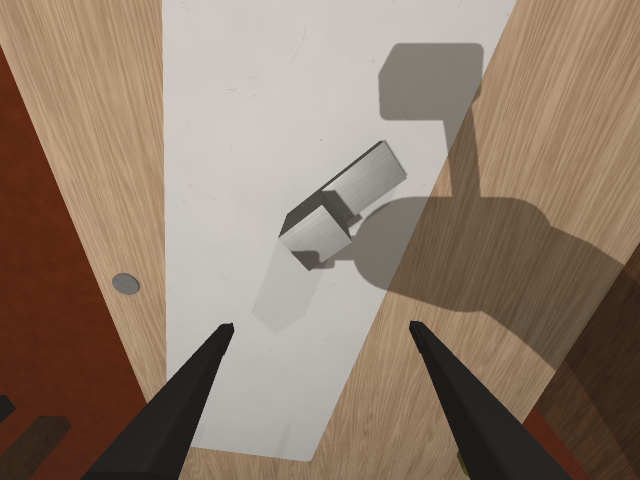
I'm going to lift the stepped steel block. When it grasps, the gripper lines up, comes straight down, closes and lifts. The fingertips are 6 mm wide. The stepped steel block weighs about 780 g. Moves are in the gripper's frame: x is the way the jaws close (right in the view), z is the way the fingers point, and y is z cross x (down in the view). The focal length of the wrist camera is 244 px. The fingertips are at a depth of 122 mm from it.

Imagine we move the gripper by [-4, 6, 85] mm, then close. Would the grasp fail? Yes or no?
Yes
